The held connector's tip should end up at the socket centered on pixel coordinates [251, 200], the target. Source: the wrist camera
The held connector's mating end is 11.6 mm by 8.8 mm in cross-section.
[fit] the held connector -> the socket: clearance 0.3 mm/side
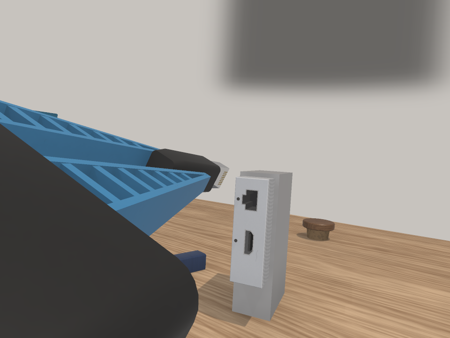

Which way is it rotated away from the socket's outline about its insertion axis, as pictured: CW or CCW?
CW
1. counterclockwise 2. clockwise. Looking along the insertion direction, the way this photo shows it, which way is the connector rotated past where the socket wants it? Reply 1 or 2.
2
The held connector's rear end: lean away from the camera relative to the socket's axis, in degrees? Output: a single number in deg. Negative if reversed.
3
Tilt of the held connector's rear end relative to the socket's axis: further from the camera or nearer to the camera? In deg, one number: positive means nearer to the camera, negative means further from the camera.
-3
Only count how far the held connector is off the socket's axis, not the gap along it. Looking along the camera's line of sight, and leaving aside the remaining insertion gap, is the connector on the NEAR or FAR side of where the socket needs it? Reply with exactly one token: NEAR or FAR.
FAR
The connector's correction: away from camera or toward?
Toward the camera.
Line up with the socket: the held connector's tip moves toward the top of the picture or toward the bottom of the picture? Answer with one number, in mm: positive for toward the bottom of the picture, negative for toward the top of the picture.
17.3
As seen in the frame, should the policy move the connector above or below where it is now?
Below
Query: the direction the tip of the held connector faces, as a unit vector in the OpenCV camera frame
[0.44, 0.06, 0.89]
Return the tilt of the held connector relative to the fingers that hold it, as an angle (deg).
6
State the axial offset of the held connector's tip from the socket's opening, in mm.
34.0
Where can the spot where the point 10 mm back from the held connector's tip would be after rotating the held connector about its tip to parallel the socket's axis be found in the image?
(211, 176)
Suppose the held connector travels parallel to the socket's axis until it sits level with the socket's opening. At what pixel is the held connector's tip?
(241, 173)
